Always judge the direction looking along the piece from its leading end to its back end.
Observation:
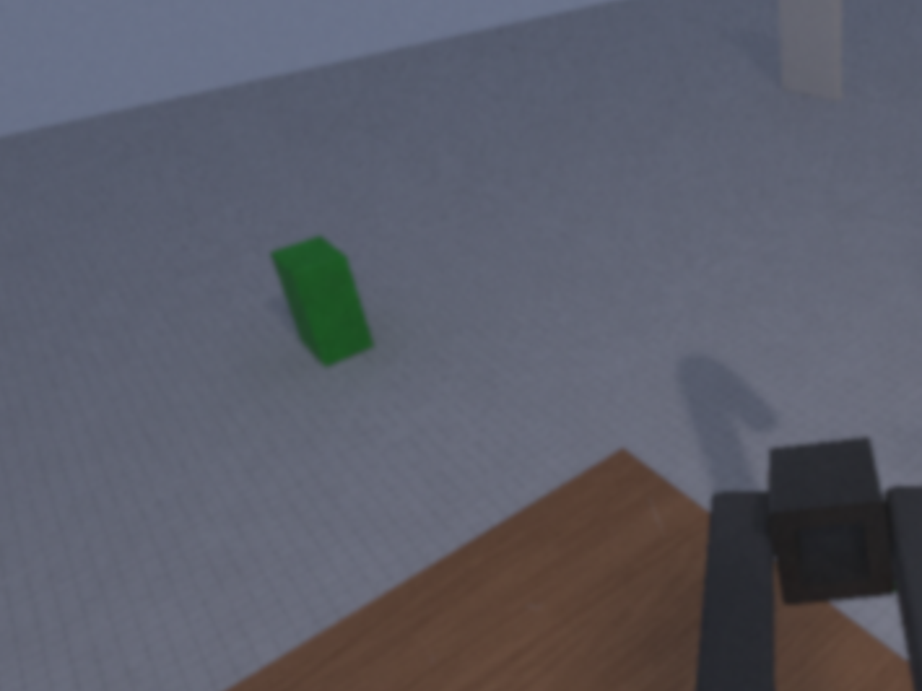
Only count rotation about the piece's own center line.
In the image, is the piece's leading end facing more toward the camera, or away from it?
Away

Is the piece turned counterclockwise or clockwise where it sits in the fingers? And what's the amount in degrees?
Clockwise, 5°

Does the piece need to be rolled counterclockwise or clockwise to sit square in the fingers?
Counterclockwise
